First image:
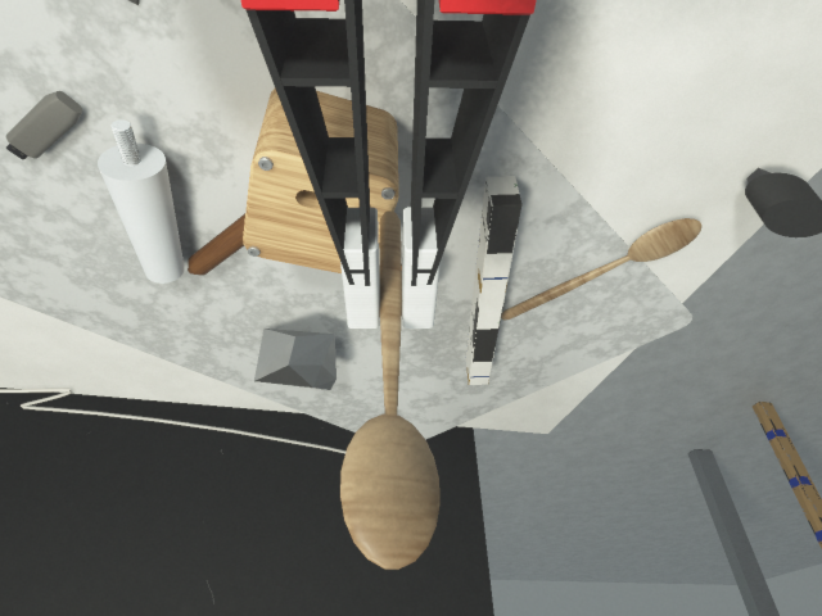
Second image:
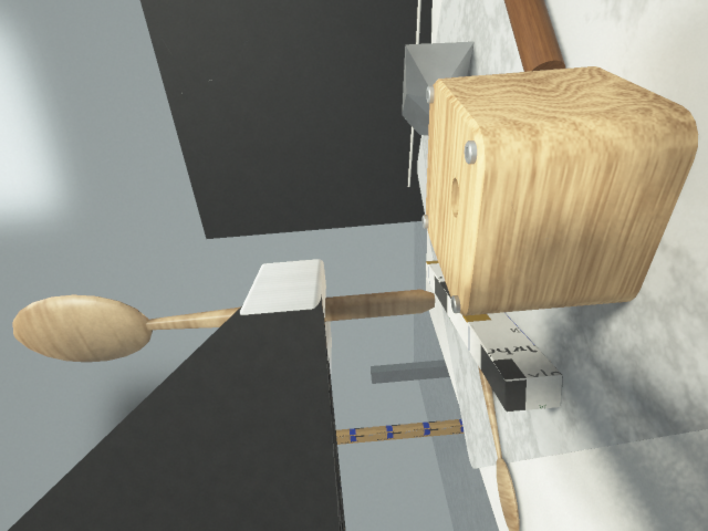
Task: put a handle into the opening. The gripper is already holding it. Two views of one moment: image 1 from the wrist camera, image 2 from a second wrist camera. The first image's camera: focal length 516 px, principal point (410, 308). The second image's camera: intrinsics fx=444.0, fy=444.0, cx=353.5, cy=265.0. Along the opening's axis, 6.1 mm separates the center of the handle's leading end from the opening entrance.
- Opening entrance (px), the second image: (455, 197)
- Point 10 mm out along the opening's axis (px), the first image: (307, 215)
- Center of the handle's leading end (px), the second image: (434, 300)
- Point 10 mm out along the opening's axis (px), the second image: (420, 200)
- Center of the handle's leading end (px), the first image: (390, 214)
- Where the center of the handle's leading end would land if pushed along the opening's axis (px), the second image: (453, 298)
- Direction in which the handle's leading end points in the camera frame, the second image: [1.00, -0.08, 0.01]

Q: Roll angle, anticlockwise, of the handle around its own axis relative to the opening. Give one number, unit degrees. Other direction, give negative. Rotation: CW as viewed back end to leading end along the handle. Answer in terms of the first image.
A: 2
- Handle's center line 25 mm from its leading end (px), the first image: (390, 258)

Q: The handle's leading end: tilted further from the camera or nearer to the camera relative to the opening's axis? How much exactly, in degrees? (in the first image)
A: 0°
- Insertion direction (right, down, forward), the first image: [-0.03, -0.78, 0.62]
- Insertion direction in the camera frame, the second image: [1.00, -0.08, 0.01]

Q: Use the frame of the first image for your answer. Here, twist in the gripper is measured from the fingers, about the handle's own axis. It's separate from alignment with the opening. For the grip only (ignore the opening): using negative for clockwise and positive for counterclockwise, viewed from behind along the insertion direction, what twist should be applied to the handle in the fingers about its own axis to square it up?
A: 15°
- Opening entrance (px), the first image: (310, 199)
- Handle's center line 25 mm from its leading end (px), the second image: (354, 307)
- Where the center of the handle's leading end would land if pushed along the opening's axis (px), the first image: (390, 204)
